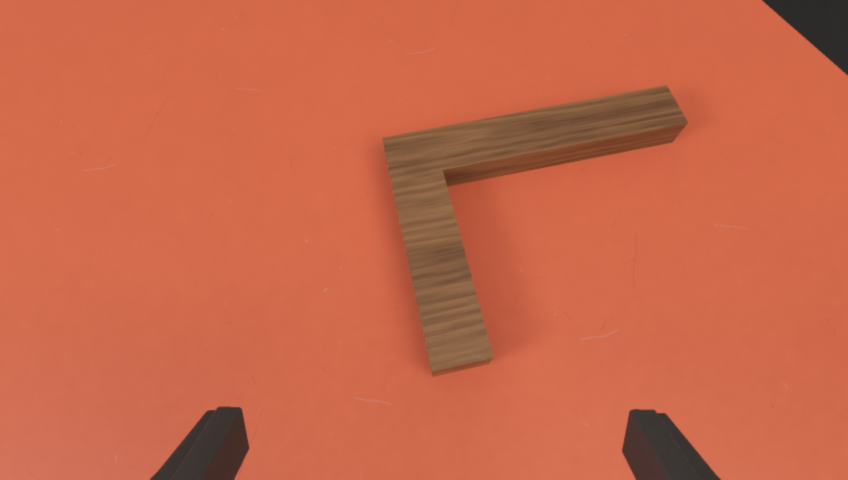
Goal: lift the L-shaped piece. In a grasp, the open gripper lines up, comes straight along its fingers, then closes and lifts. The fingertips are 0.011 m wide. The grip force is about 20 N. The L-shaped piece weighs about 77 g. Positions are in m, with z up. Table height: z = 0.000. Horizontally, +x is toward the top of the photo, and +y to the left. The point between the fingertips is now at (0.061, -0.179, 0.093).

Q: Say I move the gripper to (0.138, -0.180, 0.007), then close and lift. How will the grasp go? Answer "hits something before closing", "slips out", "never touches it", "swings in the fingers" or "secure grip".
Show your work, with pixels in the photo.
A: Open fingertips: (339, 266) and (533, 266)
Their height above the table: 0.007 m
Way in: clear.
The fingers overlap it by 0.020 m from their tips.
Width at the pads: 0.032 m
Once gripped, the pads press on it head-on.
Weight: about 77 g
Center of mass: (499, 184)
The pads can hold that.
Answer: secure grip
